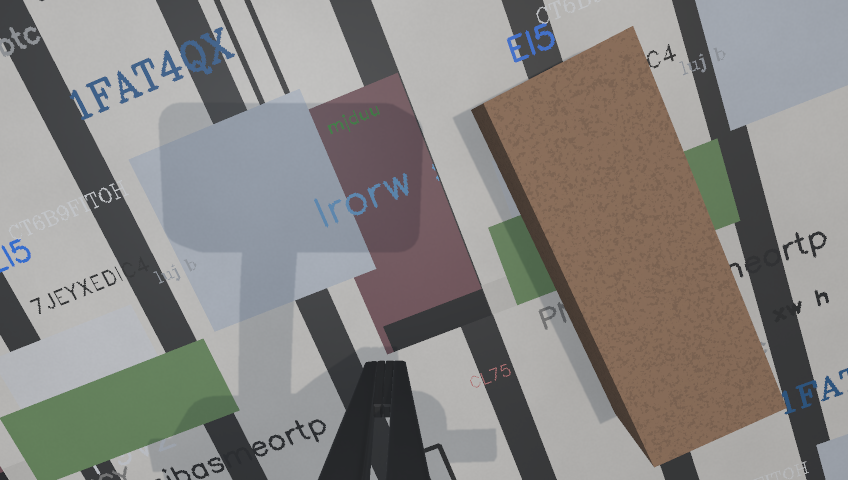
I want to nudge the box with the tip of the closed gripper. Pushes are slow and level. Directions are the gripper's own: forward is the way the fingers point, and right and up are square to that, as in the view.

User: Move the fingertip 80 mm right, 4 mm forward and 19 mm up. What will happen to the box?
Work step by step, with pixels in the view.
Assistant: The push goes from [385, 365] to [676, 290].
In the view, it goes mostly right.
The center of mass is at [622, 253].
The push's line passes below the center of mass.
Pushing right, below the center of mass, turns it counterclockwise.
Answer: It slides, and turns counterclockwise by about 35° (seen from above).

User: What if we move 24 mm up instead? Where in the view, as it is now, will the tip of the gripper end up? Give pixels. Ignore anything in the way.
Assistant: [381, 290]

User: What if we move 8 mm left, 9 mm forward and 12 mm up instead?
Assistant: [357, 312]

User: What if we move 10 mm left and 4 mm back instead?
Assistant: [349, 375]

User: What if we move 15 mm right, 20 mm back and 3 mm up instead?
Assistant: [443, 407]
